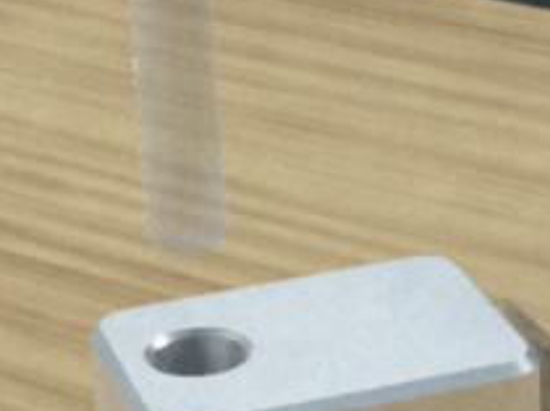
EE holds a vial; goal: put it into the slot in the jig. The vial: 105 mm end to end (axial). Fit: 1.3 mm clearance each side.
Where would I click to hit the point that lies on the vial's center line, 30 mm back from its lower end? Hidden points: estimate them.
(173, 38)

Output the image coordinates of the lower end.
(187, 239)

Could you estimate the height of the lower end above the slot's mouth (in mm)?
17.1 mm

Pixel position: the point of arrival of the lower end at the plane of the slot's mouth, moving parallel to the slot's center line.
(196, 348)

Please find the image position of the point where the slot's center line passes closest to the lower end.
(190, 242)

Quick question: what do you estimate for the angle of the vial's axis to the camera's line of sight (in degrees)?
66°

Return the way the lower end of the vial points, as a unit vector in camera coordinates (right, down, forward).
[0.04, 0.89, 0.46]

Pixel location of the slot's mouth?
(198, 351)

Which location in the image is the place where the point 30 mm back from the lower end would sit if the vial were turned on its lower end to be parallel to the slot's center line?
(172, 38)

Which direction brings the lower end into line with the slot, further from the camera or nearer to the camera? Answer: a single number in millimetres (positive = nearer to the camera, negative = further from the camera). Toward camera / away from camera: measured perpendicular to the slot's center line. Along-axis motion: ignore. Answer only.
1.1

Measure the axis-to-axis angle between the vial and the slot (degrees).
0°
